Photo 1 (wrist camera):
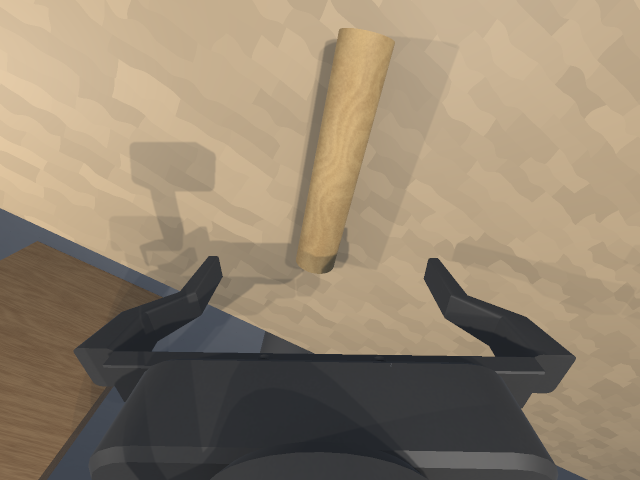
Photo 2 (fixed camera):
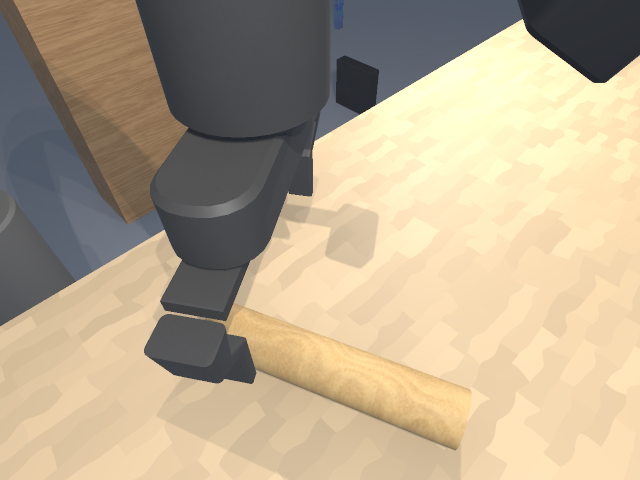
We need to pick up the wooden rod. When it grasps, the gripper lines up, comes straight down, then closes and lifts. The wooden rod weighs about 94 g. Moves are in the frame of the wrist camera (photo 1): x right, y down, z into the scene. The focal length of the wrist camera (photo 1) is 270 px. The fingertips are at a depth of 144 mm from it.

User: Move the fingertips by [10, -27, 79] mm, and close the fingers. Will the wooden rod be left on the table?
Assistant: No
